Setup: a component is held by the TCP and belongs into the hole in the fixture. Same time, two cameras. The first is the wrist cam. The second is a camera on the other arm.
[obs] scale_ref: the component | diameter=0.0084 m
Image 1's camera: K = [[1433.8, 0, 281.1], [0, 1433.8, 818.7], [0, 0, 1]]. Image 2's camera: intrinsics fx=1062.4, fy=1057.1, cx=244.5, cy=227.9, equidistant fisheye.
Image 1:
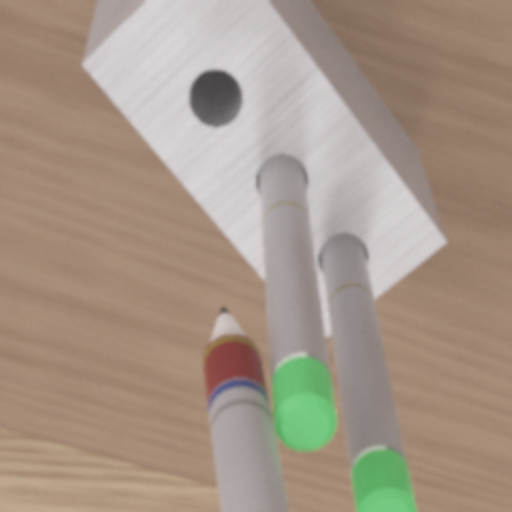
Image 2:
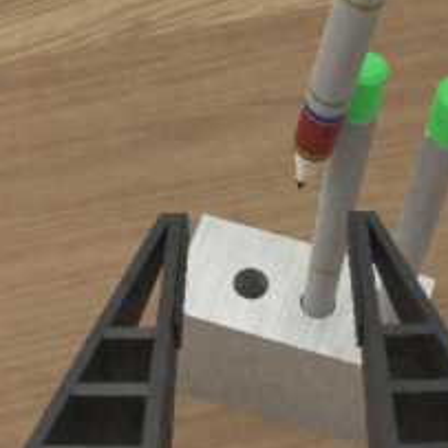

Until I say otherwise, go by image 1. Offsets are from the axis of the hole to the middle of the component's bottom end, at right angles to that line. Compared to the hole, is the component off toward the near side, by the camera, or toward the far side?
Toward the far side, 12 mm.

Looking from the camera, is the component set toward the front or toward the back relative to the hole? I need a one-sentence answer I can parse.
It is set toward the back.

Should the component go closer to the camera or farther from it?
Closer

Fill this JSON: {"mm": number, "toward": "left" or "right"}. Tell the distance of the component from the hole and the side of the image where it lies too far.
{"mm": 1, "toward": "right"}

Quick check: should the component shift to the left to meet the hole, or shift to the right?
It should shift to the left.

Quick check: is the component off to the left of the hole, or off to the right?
It's off to the right.

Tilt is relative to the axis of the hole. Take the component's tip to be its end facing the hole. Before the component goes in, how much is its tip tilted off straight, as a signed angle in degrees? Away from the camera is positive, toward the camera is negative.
-3.7°

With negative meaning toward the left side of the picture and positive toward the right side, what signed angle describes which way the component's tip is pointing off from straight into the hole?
-4.0°
